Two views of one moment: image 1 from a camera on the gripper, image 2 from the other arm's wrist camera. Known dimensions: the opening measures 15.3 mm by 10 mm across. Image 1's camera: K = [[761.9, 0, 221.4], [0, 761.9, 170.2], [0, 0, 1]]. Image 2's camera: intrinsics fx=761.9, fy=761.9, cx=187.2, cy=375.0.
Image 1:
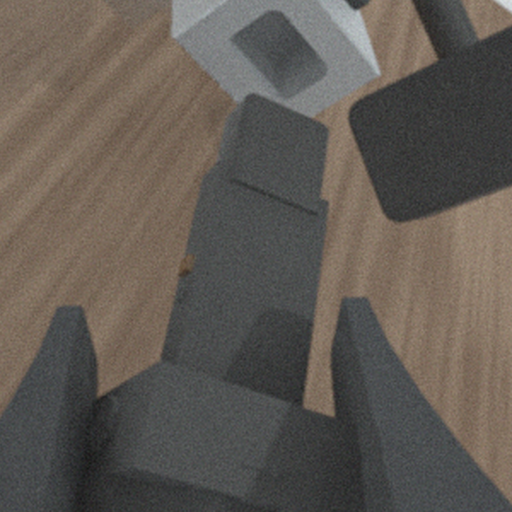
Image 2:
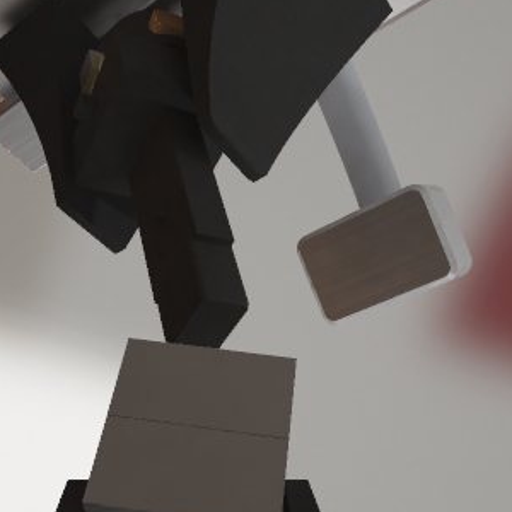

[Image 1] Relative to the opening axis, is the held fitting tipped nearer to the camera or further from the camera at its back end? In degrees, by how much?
14 degrees further

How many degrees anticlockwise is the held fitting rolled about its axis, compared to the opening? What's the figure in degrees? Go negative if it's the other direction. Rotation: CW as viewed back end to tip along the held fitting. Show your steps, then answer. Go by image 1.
Across its tip, its midline runs from [238, 104] to [316, 139]
Matched to the opening, that would run from [250, 96] to [303, 145]
So it's rolled about 25° anticlockwise
=> 25

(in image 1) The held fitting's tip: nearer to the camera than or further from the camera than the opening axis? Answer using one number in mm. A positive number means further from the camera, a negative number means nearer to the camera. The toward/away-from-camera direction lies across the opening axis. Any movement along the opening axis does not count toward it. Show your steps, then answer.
Image 1: tip at [278, 122], opening at [278, 57]
Image 2: tip at [207, 330], opening at [209, 408]
Let g be the gap along the axis, d the offset away from image 1's camera, and s the offset to the right in image 1
s ≈ -1.6 mm
In image 1 it looks 9.0 mm out along the axis: 0.55 g + 0.84 d + 0.01 s = 9.0
In image 2 it looks 11.4 mm out along the axis: 0.81 g + 0.49 d + 0.33 s = 11.4
Solving: g = 13.6 mm, d = 1.8 mm
=> 1.8

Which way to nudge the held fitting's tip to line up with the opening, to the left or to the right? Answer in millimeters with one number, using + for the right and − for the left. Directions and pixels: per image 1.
1.6

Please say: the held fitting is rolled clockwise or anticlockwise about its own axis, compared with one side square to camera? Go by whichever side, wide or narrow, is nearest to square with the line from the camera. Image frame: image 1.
Clockwise

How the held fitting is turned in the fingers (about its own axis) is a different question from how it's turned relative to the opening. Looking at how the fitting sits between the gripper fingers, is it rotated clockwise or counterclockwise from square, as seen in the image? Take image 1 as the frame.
Clockwise

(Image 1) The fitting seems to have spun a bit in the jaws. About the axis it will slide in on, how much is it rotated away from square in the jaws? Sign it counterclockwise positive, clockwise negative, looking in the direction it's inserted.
-25°

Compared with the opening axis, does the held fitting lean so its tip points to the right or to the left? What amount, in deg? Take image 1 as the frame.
15 degrees right

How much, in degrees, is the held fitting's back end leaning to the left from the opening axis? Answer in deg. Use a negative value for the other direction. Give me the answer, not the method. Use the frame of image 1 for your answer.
15
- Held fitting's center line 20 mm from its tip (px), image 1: [255, 246]
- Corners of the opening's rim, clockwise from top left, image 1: [222, 42], [276, 4], [333, 72], [281, 105]
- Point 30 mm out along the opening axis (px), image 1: [299, 189]
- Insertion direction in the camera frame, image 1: [-0.03, -0.66, 0.75]
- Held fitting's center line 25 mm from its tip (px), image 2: [177, 212]
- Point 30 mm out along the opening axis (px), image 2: [236, 261]
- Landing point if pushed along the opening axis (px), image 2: [193, 402]
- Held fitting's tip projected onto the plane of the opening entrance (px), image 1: [270, 68]
